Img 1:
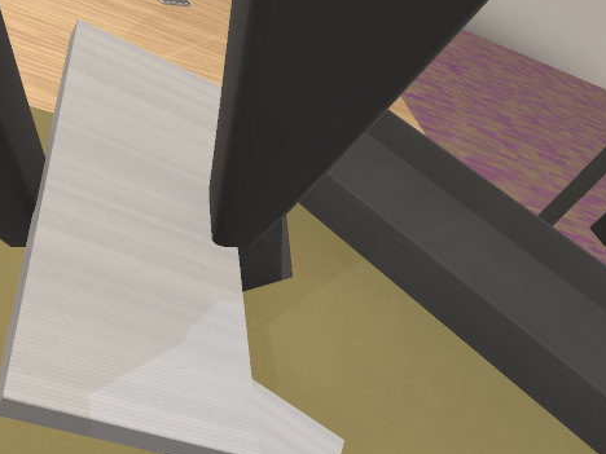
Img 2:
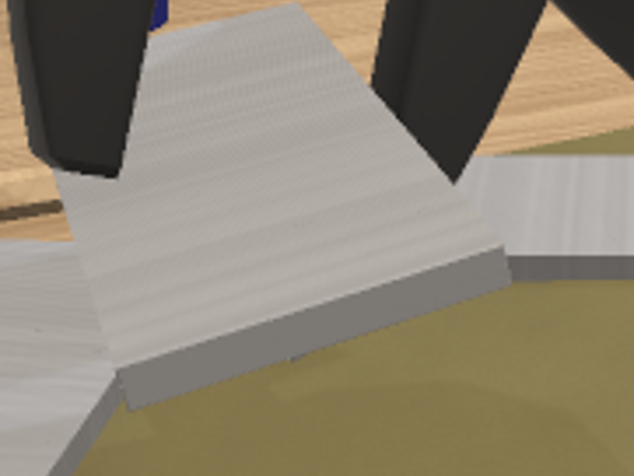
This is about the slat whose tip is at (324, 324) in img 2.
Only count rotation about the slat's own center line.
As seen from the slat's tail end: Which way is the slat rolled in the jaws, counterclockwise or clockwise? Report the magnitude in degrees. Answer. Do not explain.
28° clockwise

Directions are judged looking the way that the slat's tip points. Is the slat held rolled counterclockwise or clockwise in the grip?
Clockwise

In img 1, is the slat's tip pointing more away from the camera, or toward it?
Away

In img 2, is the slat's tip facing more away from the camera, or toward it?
Toward

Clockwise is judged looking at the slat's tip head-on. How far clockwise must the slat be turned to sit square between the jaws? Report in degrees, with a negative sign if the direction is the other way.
28

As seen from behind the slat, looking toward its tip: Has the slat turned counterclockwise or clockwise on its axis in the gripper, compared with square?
Clockwise
